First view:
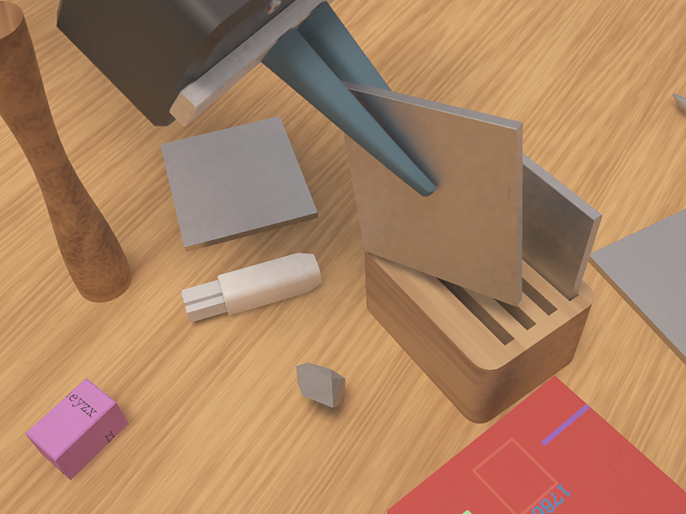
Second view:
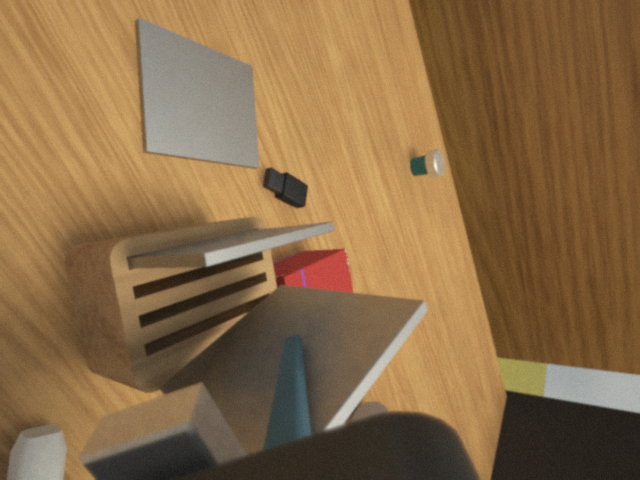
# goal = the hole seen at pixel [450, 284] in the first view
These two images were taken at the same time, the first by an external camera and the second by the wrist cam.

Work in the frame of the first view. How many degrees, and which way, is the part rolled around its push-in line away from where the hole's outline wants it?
20° counterclockwise.
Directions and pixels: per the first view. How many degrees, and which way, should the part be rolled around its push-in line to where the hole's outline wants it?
20° clockwise.
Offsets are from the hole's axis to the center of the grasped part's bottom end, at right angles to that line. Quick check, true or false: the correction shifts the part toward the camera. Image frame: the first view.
False
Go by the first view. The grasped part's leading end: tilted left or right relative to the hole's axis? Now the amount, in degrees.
right, 7°
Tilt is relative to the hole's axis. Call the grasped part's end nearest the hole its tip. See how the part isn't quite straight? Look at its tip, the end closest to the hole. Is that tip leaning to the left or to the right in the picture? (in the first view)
Right
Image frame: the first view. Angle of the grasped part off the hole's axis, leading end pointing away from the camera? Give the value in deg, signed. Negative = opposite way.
-7
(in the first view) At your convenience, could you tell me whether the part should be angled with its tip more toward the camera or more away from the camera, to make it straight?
Away
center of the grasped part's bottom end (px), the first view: (439, 274)
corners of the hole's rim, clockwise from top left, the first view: (392, 235), (402, 229), (514, 338), (504, 345)
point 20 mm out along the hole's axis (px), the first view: (454, 247)
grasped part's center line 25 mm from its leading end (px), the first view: (433, 218)
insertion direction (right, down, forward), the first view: [0.05, 0.63, 0.78]
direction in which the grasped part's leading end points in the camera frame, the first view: [0.15, 0.73, 0.67]
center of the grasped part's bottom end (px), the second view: (229, 333)
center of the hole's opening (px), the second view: (217, 319)
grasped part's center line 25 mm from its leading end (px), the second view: (267, 346)
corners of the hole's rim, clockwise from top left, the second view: (144, 344), (269, 292), (270, 302), (146, 356)
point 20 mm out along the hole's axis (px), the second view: (252, 324)
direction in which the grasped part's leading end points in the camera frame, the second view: [-0.66, 0.03, 0.75]
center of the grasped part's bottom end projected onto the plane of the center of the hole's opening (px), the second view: (216, 332)
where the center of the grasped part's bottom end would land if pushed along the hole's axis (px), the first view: (437, 287)
